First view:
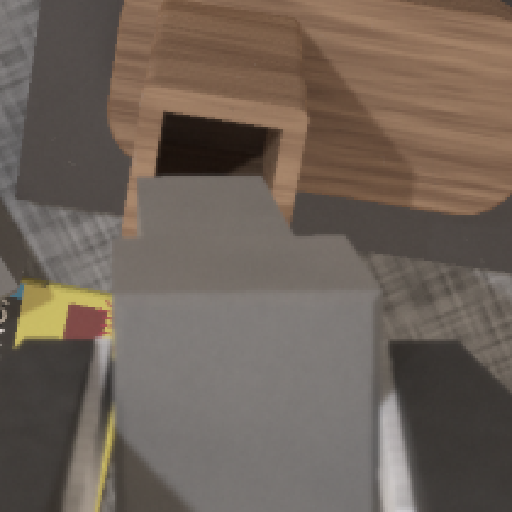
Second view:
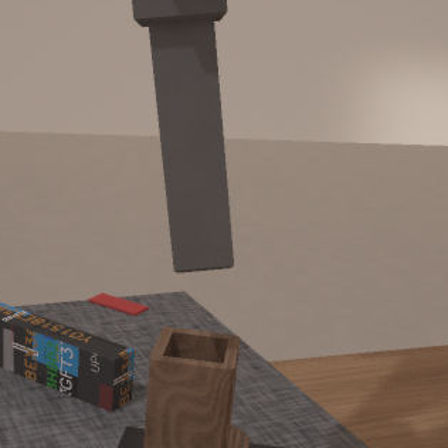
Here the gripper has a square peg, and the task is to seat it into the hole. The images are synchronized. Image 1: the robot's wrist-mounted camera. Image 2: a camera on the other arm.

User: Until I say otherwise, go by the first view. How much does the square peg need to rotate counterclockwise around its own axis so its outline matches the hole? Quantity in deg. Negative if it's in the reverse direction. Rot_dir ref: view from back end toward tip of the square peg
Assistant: -9

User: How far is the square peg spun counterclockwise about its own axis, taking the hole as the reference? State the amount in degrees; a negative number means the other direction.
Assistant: 9

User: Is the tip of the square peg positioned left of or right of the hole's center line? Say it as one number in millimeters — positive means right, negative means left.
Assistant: -1.6

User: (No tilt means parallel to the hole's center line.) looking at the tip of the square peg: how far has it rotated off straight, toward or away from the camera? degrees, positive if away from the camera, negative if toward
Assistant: +10°

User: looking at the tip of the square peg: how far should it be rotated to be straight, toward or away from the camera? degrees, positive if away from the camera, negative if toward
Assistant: -10°

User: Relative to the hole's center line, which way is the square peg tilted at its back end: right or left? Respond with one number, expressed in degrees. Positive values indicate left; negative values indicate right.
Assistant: -4

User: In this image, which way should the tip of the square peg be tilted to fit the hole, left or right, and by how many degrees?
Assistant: Right, 4 degrees
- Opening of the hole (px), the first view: (214, 176)
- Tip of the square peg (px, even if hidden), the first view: (198, 236)
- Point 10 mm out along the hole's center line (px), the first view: (212, 197)
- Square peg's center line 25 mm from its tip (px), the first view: (207, 268)
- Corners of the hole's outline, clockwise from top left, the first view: (163, 111), (282, 129), (263, 240), (146, 223)
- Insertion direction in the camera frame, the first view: [-0.02, -0.29, 0.96]
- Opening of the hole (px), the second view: (197, 347)
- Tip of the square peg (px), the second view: (203, 264)
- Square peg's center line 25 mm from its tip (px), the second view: (196, 183)
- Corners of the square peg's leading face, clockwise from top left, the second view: (178, 260), (227, 255), (230, 268), (177, 273)
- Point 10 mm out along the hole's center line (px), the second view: (199, 318)
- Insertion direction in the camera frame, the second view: [-0.10, 0.94, 0.33]
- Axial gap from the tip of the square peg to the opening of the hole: 28.8 mm
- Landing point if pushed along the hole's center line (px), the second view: (195, 349)
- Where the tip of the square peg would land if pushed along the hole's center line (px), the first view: (203, 174)

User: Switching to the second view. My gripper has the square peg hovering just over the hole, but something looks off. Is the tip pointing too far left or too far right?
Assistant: Too far right.

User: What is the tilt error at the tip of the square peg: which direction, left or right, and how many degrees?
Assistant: Right, 10°
